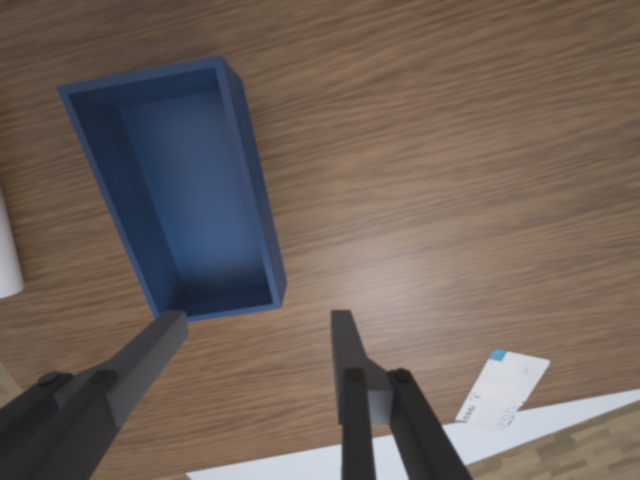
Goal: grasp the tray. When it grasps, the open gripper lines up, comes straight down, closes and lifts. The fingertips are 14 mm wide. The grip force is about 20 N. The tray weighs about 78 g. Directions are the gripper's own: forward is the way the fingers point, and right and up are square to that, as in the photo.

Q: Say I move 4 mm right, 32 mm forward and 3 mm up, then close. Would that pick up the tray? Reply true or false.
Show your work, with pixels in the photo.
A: Open fingertips: [219, 285] and [334, 284]
Their height above the table: 38 mm
Way in: clear.
Between the pads: nothing. They close 3 mm short of it.
Answer: false

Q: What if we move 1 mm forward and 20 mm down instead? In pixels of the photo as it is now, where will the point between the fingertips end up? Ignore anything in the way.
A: [262, 353]

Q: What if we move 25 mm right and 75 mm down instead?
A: [312, 434]
